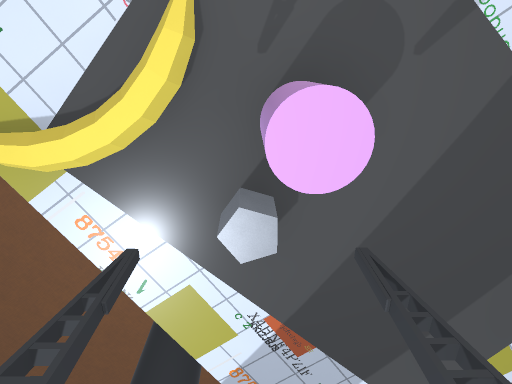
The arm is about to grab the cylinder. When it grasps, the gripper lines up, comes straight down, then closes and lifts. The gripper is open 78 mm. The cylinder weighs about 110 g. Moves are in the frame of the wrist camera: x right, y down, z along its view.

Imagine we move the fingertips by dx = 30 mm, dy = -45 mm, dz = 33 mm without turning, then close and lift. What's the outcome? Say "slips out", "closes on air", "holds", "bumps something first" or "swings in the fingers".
holds
